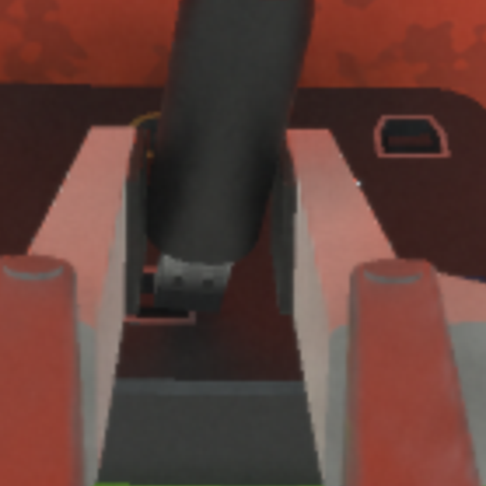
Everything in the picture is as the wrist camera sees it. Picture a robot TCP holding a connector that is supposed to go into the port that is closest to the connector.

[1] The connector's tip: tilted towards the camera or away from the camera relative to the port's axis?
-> Away
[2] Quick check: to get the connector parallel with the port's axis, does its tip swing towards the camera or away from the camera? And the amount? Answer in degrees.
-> 5° towards
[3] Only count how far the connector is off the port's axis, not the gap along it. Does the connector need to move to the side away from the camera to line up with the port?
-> Yes
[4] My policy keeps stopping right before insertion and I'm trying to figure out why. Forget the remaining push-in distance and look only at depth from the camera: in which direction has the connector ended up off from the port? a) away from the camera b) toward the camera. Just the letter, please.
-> b
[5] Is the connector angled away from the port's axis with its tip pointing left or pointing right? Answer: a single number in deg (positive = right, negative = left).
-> -7
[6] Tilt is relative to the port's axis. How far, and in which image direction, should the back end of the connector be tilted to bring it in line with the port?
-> 7° to the left
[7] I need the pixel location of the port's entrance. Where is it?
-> (153, 295)
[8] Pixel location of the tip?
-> (186, 288)
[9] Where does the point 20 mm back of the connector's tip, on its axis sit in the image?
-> (210, 180)
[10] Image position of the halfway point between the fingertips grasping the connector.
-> (209, 187)
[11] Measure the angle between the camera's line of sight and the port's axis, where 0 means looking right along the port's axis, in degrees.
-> 44
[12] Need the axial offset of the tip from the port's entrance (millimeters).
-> 3.7
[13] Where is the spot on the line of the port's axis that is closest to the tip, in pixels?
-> (153, 274)
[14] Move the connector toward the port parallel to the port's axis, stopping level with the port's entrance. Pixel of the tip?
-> (186, 309)
